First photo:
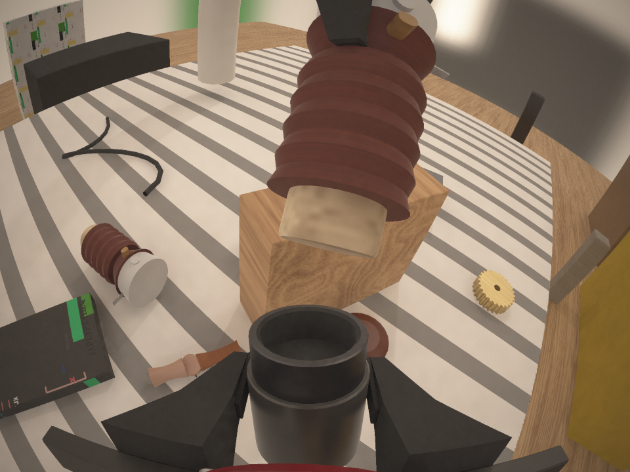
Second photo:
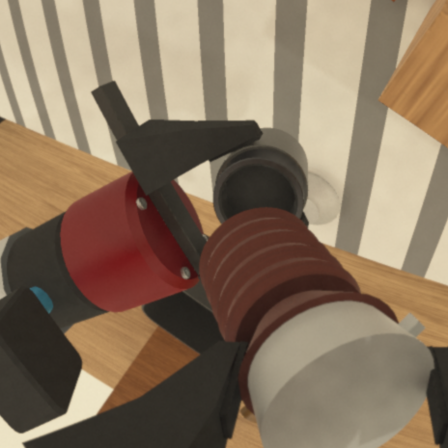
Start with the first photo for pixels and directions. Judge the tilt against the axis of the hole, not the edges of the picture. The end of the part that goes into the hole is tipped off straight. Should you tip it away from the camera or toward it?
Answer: away
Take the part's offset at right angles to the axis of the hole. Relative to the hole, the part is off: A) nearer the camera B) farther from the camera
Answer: A
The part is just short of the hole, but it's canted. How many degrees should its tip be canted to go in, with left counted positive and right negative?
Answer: -12.1°
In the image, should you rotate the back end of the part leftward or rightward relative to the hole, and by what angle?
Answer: Leftward, 12.1°
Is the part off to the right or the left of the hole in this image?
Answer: The right
